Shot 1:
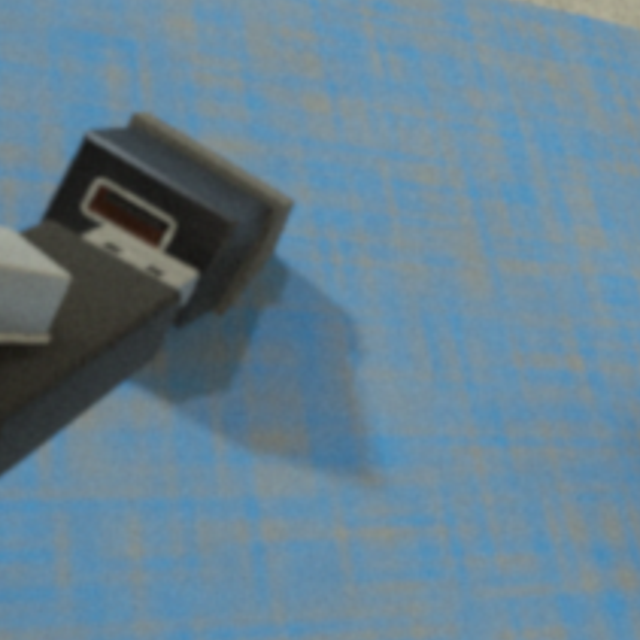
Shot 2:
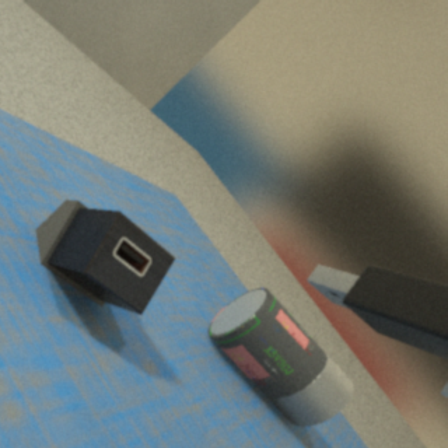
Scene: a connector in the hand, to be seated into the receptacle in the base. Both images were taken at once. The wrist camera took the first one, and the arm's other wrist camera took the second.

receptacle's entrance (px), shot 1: [129, 216]
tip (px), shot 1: [147, 263]
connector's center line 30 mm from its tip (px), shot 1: [16, 340]
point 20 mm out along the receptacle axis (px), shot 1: [78, 231]
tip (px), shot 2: [325, 284]
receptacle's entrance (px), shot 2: [132, 257]
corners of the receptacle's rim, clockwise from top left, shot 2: [123, 238], [150, 260], [141, 274], [114, 253]
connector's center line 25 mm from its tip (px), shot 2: [433, 319]
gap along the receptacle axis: 48 mm
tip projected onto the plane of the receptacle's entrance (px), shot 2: [182, 257]
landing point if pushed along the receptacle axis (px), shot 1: [251, 220]
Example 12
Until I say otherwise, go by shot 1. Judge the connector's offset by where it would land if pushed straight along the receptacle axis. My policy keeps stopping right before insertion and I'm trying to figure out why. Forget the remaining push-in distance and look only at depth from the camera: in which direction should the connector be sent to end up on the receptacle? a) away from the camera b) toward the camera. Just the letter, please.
a
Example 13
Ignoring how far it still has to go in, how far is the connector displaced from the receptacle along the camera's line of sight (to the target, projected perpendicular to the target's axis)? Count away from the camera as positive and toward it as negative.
-18 mm
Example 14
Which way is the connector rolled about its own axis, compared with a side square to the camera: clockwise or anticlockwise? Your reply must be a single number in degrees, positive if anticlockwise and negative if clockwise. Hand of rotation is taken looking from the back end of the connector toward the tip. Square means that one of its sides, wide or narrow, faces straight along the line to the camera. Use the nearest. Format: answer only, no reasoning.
31
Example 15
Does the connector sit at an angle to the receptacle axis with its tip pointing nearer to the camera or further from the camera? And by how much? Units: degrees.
nearer, 6°
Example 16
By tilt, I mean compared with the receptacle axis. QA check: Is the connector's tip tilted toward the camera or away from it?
The tip is tilted 6° toward the camera.
